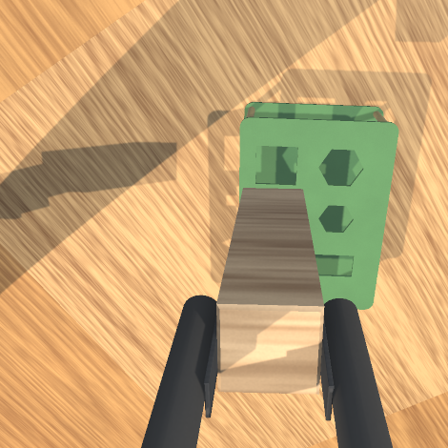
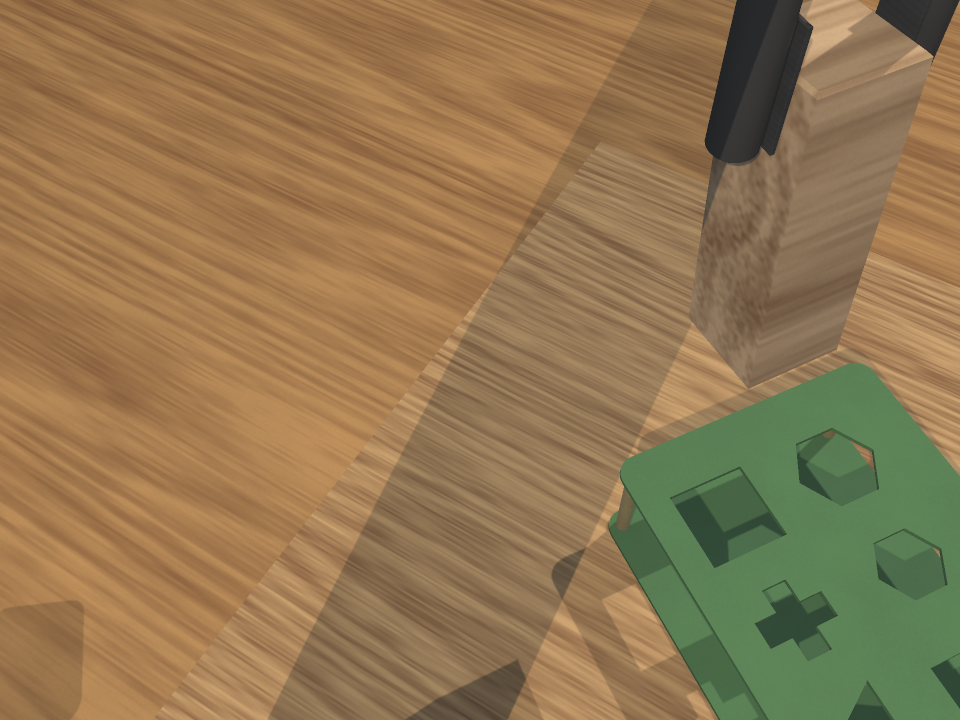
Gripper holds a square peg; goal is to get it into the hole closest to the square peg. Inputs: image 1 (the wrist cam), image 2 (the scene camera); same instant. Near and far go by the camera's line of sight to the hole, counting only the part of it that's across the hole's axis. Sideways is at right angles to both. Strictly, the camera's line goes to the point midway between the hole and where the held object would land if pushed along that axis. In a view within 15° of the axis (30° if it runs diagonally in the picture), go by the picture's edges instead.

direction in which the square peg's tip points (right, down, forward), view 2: [0.05, 0.63, 0.77]
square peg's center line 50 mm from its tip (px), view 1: (271, 272)
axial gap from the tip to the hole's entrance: 88.2 mm
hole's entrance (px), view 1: (276, 165)
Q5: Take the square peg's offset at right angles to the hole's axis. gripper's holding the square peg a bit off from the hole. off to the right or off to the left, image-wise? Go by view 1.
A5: to the left
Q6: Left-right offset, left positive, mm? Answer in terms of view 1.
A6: 1.9 mm
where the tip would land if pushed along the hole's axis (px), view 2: (703, 490)
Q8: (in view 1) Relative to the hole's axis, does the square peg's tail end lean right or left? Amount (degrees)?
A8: 0.0°
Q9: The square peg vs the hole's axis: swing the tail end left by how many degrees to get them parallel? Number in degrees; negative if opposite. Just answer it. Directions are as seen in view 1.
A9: 0.0
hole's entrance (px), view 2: (727, 515)
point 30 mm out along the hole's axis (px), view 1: (276, 184)
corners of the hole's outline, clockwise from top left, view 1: (256, 145), (298, 147), (295, 185), (255, 183)
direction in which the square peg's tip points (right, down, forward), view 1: [0.01, -0.26, 0.96]
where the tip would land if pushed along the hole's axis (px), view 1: (273, 150)
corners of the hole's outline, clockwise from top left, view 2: (669, 497), (740, 466), (787, 534), (714, 568)
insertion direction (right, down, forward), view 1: [0.01, -0.36, 0.93]
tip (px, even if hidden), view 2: (760, 335)
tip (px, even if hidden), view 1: (272, 215)
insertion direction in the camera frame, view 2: [0.01, 0.57, 0.82]
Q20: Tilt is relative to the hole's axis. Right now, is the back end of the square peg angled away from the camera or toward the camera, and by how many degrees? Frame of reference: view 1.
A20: Toward the camera, 5.6 degrees
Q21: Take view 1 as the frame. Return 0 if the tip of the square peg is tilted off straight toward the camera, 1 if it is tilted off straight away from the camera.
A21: 1
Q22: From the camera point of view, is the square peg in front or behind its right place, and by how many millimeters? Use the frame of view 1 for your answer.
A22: In front, 11.2 mm
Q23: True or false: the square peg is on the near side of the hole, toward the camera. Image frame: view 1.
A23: True
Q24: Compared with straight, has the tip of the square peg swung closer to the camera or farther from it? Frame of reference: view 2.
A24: closer
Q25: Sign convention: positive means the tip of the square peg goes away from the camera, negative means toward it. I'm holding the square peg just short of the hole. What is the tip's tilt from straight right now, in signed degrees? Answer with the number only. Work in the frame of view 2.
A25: -3.4
